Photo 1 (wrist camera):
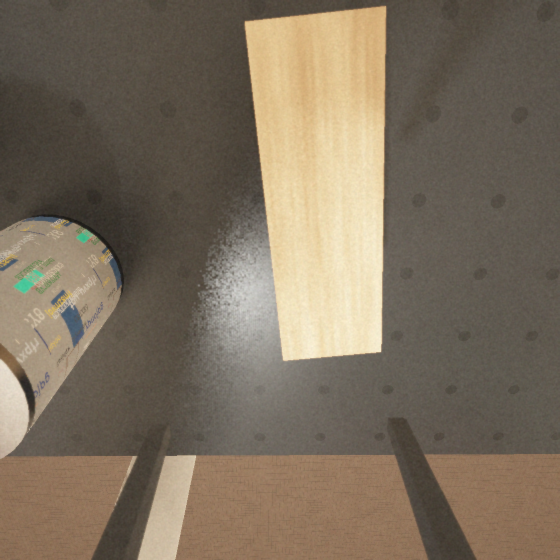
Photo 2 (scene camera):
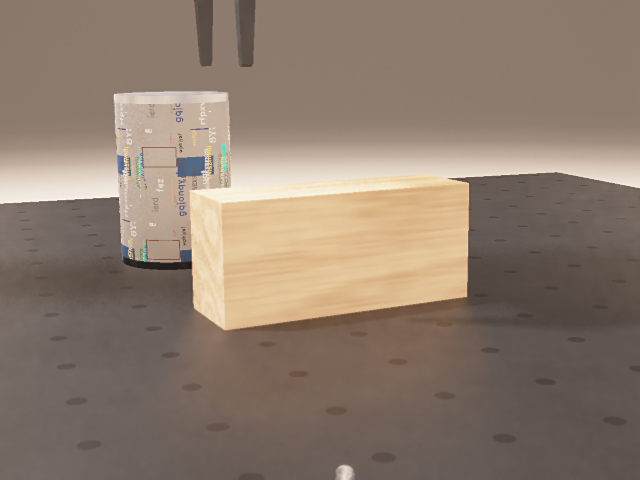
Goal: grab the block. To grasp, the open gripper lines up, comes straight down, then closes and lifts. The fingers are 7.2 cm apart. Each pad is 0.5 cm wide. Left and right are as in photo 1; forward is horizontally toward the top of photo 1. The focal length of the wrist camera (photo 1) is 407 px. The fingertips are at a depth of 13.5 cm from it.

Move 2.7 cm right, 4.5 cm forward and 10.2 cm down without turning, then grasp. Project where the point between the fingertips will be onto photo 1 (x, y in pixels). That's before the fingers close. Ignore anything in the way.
(327, 207)

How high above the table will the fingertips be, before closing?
2.6 cm

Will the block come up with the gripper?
Yes.
